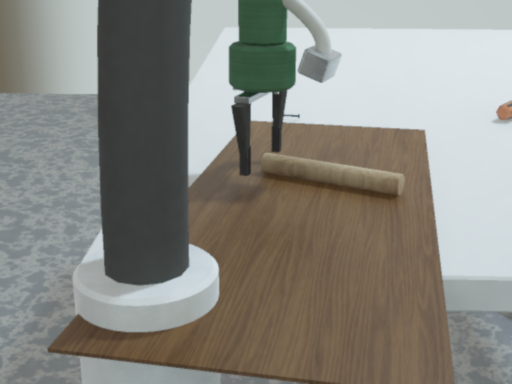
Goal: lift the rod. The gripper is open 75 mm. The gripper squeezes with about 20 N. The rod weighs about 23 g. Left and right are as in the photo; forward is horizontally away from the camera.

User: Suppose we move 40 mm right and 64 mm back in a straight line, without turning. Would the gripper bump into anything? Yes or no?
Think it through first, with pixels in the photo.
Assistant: Path of the gripper's tip: (261, 162) to (307, 183)
Height above the table: 9 mm to 9 mm
After 54 mm, a finger hits the rod at (303, 165).
Answer: Yes
